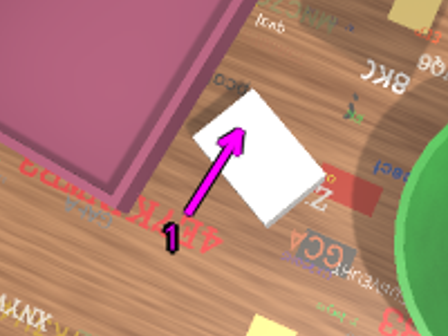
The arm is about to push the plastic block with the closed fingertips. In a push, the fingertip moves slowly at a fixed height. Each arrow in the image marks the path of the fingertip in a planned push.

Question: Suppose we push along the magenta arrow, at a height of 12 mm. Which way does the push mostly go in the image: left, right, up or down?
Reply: up

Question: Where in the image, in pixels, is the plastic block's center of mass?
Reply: (260, 160)

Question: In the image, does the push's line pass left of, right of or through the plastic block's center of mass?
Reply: Left of it

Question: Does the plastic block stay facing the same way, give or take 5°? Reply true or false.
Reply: false
